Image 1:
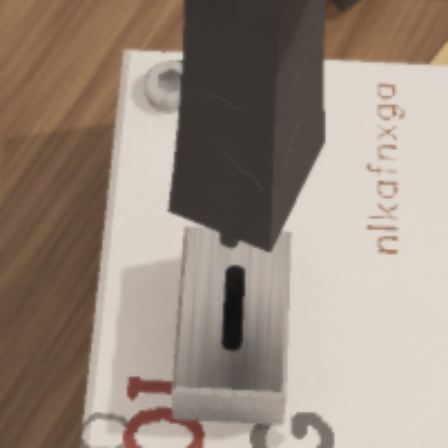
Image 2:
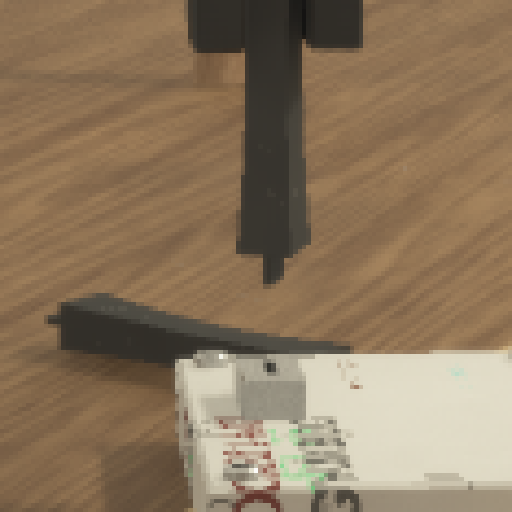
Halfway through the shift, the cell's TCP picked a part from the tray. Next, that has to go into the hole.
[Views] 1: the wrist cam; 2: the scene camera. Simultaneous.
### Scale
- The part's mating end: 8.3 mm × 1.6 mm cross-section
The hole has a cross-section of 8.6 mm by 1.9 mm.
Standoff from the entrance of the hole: 13.6 mm
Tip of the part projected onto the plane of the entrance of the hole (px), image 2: [273, 364]
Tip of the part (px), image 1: [246, 209]
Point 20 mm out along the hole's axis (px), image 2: [270, 245]
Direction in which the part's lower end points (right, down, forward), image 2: [0.00, 0.97, 0.24]
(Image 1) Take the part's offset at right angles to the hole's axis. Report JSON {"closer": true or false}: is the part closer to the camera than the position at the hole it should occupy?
{"closer": false}
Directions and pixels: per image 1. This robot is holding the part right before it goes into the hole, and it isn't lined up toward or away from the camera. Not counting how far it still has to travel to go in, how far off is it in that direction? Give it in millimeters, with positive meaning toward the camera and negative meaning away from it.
-2.3 mm
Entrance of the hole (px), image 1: [233, 307]
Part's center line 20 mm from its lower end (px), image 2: [273, 158]
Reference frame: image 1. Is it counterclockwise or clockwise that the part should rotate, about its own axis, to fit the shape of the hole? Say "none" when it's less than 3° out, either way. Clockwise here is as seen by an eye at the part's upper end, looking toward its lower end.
Counterclockwise
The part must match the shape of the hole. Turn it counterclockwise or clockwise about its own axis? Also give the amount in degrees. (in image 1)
21.4° counterclockwise
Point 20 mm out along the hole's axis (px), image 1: [238, 194]
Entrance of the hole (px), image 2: [270, 367]
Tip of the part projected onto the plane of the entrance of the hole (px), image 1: [242, 284]
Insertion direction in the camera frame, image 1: [-0.02, 0.57, 0.82]
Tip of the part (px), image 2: [273, 281]
